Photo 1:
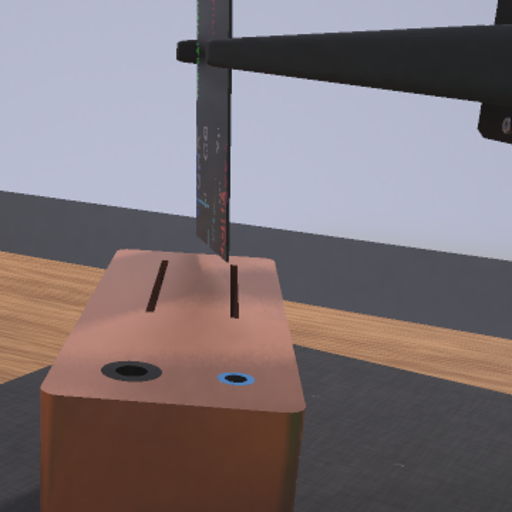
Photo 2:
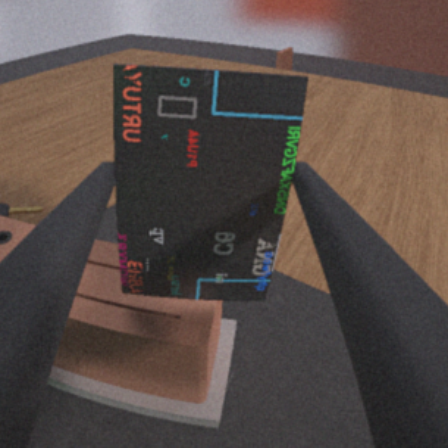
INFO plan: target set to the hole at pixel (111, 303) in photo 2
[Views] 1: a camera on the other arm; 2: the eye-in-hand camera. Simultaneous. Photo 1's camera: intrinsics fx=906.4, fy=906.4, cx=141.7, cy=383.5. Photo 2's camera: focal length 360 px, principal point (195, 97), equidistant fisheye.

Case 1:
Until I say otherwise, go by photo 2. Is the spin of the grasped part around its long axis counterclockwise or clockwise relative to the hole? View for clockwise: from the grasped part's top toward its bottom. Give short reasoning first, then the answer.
Across its bottom, its midline runs from (125, 293) to (261, 300)
Matched to the hole, that would run from (128, 285) to (261, 309)
So it's rolled about 10° counterclockwise
So: counterclockwise
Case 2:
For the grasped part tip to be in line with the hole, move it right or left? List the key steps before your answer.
Bottom at (193, 299), hole at (111, 303)
Gap along the axis ≈ 3.8 mm
Pushed straight in, it lands at (193, 305)
Its miss has a component of 81.8 px right
Scale that way ≈ 2.61 px/mm
Offset = 81.8 / 2.61 = 31.3 mm
So: left
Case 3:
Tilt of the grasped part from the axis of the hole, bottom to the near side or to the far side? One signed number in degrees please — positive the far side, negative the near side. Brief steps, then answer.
If it were straight, the grasped part would be seen about 39° from end-on
It's seen about 42° from end-on
Its top leans 42 - 39 = 3° to the far side, so its bottom points to the near side
So: -3
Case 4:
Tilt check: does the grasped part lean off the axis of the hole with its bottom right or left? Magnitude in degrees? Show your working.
Bottom at (193, 299)
50 mm back along its center line: (202, 187)
If it were straight, that would be at (191, 191)
The difference has a component of 12.9 px right
At about 3.3 px/mm, that's 12.9 / 3.3 = 3.9 mm
Its top leans asin(3.9 / 50) = 4° that way, so its bottom points left
So: 4° left
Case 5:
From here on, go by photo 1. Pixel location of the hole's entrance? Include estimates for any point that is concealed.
(234, 288)
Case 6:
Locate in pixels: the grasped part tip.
(211, 247)
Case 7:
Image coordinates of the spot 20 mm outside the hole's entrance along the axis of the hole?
(240, 210)
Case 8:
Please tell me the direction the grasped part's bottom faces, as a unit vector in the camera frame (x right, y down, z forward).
[0.01, 0.96, 0.29]
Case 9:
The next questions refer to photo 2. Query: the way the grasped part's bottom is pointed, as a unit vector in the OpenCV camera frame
[-0.06, 0.96, 0.27]
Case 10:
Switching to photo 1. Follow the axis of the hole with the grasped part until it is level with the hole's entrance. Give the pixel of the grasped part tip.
(210, 260)
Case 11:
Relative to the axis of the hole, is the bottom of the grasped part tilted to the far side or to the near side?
near side
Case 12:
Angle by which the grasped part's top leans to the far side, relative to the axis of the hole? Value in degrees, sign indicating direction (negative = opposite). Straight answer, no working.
+3
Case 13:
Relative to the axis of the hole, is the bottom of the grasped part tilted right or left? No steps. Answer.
right
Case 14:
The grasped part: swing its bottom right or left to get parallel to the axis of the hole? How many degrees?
4° left
